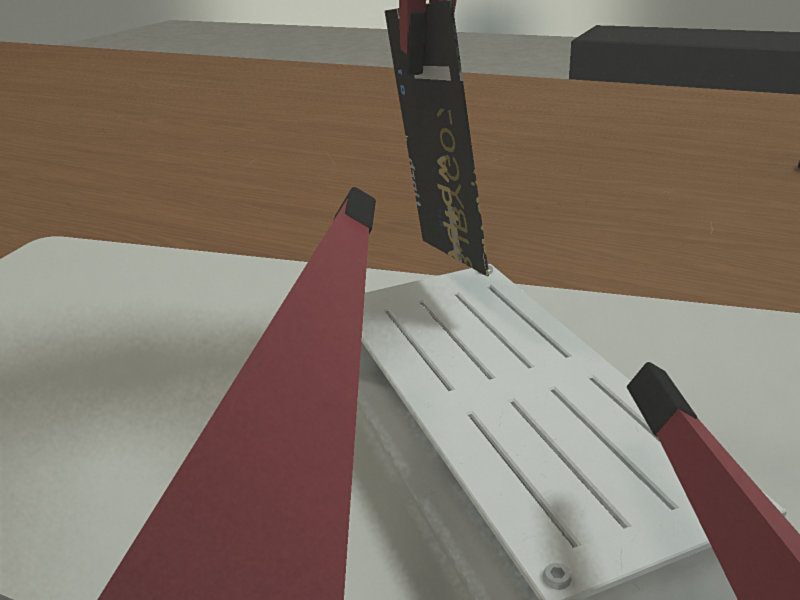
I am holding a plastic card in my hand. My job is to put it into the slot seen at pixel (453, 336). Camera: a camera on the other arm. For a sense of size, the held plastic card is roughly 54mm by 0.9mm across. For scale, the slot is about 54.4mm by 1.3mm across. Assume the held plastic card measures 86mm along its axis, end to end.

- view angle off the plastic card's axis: 71°
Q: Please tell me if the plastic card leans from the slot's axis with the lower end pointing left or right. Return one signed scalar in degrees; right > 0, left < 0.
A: 8
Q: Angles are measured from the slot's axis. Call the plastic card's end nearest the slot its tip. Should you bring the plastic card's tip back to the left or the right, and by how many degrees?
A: The left, 8°
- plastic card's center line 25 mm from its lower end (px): (442, 190)
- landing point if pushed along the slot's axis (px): (453, 297)
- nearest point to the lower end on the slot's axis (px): (453, 293)
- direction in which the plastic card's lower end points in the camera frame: [0.17, 0.91, 0.37]
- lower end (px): (453, 257)
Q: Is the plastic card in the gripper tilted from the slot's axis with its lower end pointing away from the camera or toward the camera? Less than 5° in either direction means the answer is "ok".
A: toward
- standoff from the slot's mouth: 16.7 mm
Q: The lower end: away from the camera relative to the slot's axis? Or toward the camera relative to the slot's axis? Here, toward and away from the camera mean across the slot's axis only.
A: away
